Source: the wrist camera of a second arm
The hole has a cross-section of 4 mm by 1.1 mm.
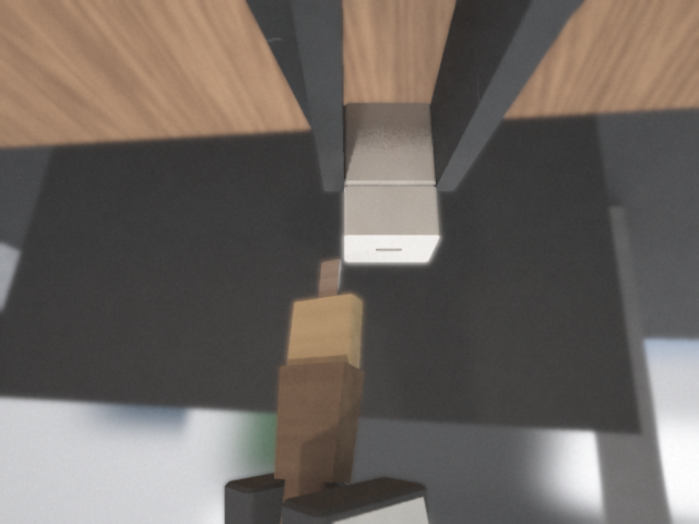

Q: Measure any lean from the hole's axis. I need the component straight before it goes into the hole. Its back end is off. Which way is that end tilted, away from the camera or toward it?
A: Toward the camera.
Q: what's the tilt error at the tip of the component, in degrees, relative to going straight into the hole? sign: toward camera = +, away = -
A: -6°
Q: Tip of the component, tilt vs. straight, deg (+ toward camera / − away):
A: -6°
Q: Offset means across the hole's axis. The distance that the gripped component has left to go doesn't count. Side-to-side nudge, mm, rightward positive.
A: 8.9 mm
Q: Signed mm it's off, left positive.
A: 8.9 mm
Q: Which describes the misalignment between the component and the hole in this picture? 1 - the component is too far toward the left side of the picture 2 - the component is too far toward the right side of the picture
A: 1
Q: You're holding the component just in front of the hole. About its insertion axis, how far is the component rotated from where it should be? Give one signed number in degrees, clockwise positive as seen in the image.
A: -28°
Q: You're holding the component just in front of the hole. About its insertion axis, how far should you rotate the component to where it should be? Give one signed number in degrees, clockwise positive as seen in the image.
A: +28°
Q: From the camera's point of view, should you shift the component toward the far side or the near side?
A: The near side
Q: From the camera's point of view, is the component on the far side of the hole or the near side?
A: The far side
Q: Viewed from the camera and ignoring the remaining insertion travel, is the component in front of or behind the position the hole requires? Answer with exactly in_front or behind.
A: behind
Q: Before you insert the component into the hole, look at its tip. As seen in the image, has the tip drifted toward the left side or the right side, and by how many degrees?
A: The right side, 3 degrees
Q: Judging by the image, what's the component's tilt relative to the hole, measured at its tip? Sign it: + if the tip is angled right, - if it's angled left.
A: 3°
